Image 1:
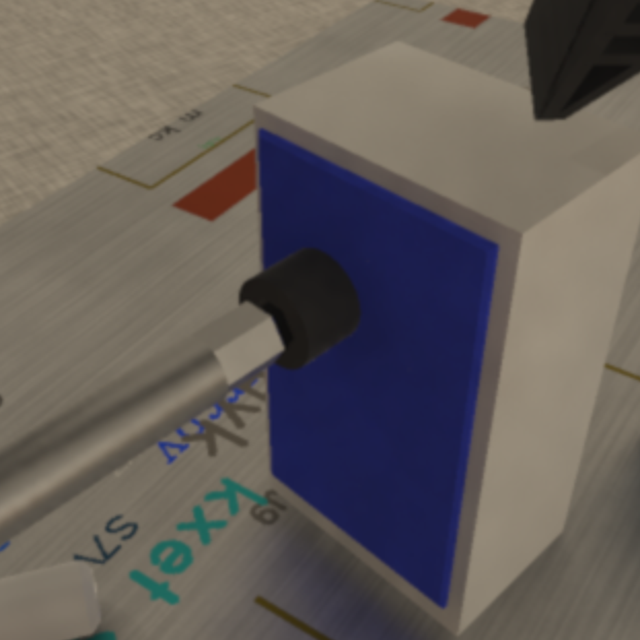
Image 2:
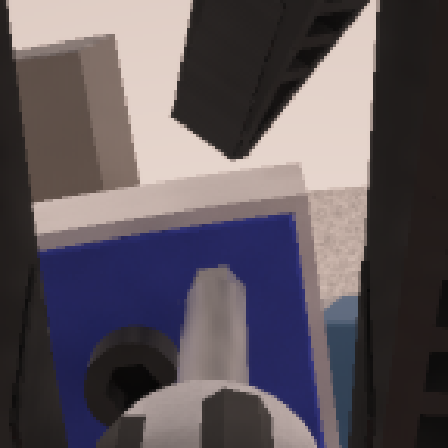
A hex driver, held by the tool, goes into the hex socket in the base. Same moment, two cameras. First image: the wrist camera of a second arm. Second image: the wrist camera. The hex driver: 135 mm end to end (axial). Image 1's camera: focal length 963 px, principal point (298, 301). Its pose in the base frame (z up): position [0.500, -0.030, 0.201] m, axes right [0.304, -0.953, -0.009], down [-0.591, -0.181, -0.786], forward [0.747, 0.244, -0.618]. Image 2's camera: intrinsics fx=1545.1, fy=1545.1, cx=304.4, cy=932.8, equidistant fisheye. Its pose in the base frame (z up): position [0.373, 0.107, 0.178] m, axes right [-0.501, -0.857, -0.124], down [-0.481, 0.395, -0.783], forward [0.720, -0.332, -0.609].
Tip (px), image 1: (263, 330)
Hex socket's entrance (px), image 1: (272, 324)
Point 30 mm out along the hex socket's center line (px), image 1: (122, 418)
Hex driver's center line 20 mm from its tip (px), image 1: (138, 408)
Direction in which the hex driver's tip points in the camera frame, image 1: [0.71, -0.44, 0.54]
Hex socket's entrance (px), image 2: (132, 389)
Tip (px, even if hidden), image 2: (215, 290)
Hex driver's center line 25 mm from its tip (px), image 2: (214, 332)
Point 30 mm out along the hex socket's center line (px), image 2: (120, 446)
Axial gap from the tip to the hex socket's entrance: 17.5 mm
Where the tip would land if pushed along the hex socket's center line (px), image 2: (216, 266)
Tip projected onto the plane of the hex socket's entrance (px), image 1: (355, 273)
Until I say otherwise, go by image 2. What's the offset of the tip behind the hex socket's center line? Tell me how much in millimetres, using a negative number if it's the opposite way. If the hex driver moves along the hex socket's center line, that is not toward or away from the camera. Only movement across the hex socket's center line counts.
-23.6
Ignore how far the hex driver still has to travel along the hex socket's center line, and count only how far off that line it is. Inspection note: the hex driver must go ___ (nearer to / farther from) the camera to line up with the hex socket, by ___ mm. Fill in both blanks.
Farther from, 23.6 mm
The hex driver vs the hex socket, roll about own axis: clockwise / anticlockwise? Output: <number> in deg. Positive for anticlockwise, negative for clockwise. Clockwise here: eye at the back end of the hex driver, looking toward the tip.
0
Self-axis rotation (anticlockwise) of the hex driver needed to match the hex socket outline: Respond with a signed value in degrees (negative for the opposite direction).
0
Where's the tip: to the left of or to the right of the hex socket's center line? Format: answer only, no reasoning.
Right
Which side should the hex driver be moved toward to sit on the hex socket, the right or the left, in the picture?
left
